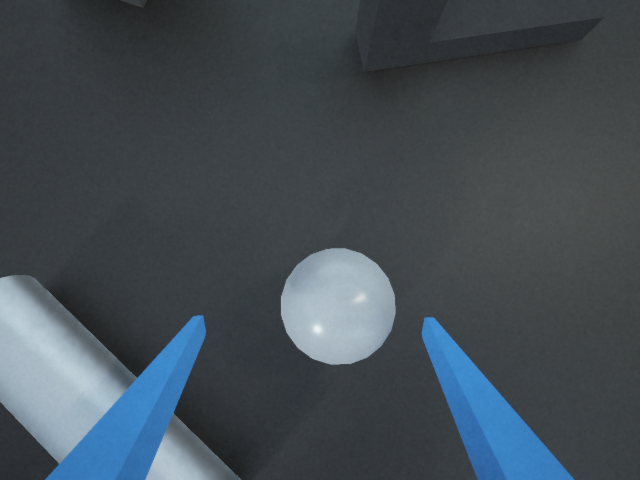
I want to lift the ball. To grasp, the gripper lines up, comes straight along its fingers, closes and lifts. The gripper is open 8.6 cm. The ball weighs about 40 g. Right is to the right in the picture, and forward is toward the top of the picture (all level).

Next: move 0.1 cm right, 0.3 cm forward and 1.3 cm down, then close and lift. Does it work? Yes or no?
Yes

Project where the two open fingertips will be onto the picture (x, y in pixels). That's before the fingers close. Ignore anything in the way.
(217, 313) and (415, 314)

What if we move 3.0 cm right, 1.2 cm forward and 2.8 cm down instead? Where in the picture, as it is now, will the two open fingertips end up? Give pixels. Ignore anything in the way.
(288, 293) and (465, 294)
